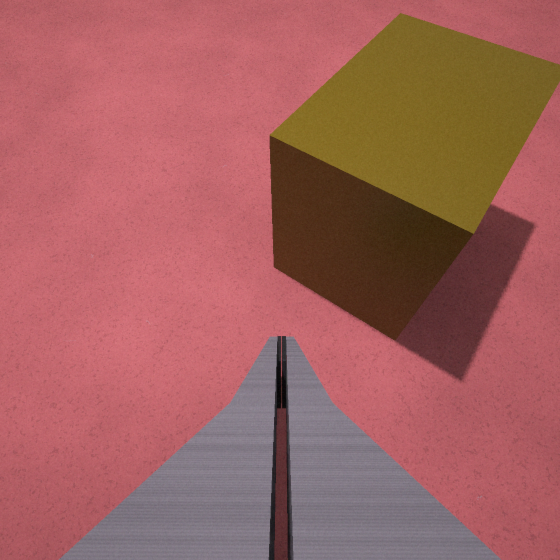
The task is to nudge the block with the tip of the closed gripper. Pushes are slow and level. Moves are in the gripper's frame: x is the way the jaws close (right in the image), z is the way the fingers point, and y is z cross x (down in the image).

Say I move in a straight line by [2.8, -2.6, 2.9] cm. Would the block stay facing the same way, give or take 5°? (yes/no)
yes

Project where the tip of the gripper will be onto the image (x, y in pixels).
[355, 258]
